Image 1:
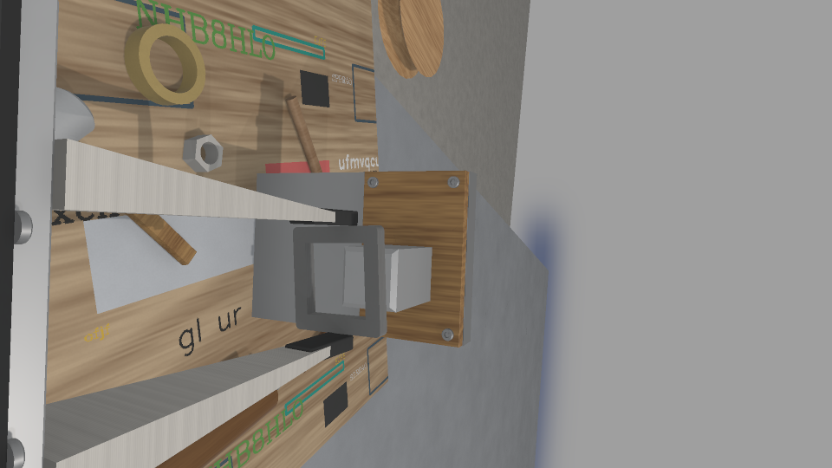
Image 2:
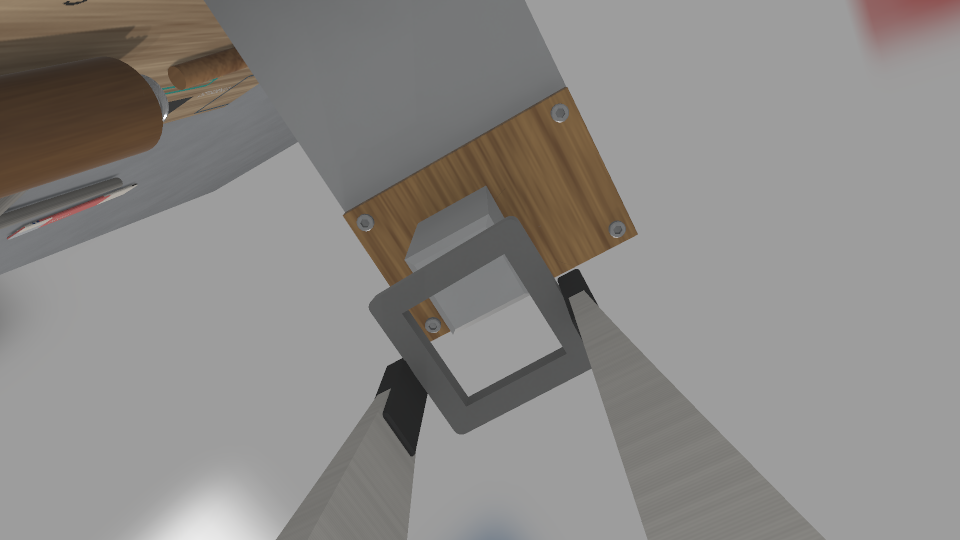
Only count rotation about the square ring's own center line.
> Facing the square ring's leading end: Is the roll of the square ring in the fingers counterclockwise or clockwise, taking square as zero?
Clockwise
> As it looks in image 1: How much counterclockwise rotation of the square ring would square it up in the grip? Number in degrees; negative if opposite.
-3
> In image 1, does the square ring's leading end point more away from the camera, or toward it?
Away
